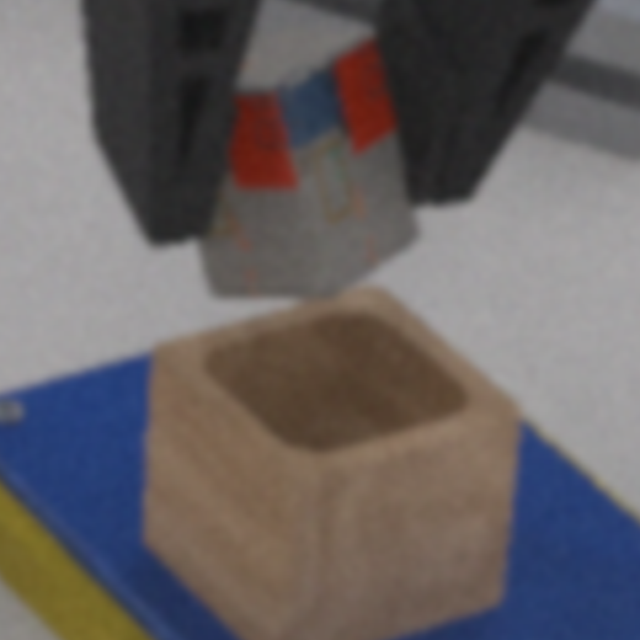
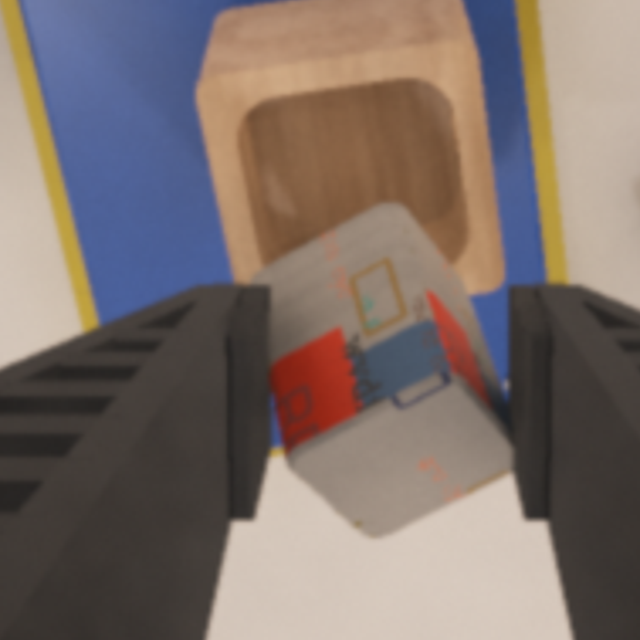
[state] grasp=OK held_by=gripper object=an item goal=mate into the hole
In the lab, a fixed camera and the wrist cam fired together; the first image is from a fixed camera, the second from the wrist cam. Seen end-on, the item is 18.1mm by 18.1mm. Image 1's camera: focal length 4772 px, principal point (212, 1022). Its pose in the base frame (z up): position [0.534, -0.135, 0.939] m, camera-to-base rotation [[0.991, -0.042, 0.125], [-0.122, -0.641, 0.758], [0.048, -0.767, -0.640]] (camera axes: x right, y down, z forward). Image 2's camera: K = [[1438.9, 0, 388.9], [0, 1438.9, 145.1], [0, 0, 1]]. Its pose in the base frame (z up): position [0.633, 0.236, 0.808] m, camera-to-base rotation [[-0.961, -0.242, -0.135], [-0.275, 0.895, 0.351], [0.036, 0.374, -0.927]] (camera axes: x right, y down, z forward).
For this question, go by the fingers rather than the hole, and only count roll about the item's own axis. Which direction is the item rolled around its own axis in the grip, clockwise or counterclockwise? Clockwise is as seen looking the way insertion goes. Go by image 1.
counterclockwise

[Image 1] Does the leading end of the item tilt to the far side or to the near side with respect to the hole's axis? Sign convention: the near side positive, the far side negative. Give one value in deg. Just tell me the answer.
12.0

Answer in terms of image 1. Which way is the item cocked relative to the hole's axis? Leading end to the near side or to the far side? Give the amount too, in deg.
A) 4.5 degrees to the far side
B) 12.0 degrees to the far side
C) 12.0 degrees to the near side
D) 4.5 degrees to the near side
C

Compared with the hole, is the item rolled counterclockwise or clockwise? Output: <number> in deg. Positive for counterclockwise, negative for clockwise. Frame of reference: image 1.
22.3

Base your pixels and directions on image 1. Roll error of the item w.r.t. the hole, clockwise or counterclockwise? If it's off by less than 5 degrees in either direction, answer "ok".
counterclockwise

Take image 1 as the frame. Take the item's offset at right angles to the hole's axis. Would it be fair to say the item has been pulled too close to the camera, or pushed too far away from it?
pushed

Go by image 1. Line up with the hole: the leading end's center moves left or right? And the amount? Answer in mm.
3.0 mm right

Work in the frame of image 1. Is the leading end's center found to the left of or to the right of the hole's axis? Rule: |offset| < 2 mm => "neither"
left
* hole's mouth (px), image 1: (335, 380)
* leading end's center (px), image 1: (316, 268)
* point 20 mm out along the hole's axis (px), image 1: (348, 217)
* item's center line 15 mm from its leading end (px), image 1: (282, 135)
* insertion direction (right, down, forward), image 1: [-0.05, 0.77, 0.64]
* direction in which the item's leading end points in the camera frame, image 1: [0.25, 0.86, 0.44]
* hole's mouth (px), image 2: (355, 187)
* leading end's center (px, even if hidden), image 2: (358, 283)
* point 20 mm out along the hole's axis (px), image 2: (358, 271)
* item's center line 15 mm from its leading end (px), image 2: (390, 393)
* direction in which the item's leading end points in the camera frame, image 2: [-0.22, -0.64, 0.74]
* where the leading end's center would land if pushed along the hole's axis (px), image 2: (357, 240)
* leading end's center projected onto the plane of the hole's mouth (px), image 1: (310, 350)
